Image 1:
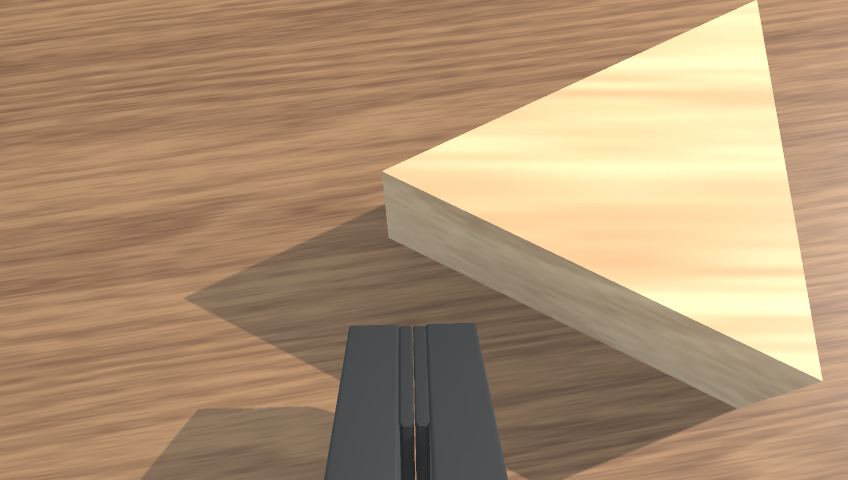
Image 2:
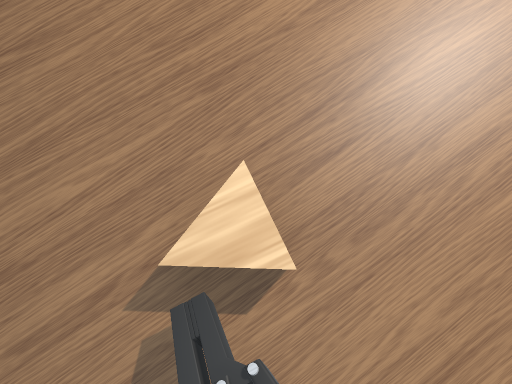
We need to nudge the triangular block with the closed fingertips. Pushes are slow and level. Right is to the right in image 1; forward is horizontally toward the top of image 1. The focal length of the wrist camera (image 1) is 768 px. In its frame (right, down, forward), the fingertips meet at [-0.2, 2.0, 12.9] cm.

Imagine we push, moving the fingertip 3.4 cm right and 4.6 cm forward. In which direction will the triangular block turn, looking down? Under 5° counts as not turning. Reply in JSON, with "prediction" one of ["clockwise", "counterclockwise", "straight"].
{"prediction": "clockwise"}

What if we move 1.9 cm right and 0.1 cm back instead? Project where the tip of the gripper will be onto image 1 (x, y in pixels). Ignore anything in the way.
[528, 364]
